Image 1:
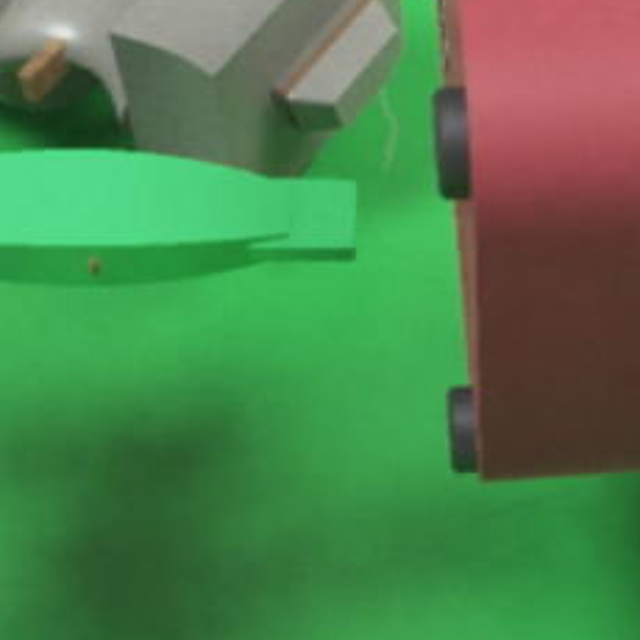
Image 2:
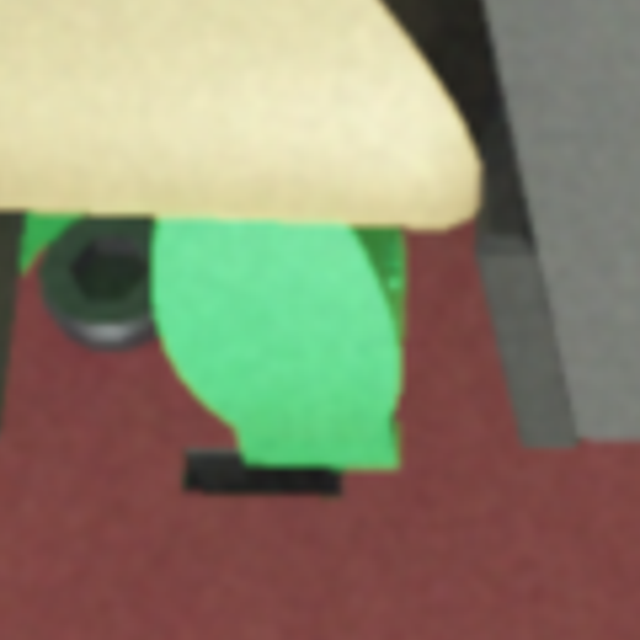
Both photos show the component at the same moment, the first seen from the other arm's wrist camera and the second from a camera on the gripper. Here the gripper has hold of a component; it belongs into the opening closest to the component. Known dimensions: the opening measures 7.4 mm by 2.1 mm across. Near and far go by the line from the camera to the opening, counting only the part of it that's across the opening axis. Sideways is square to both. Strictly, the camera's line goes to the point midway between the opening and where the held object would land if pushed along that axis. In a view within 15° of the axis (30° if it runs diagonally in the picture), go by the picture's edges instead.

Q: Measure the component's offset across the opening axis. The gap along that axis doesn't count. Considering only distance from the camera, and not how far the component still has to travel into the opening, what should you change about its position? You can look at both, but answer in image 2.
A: Move it farther from the camera

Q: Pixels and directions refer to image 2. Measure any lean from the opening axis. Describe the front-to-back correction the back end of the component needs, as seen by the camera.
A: Leaning away from the camera

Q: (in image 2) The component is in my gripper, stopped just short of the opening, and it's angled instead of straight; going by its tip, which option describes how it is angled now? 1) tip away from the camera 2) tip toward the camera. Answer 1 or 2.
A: 1

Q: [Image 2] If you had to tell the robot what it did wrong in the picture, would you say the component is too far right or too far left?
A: I'd say it's too far right.

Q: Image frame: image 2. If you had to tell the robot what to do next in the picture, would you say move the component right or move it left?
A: I'd say move it left.

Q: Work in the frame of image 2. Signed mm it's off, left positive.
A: -3 mm
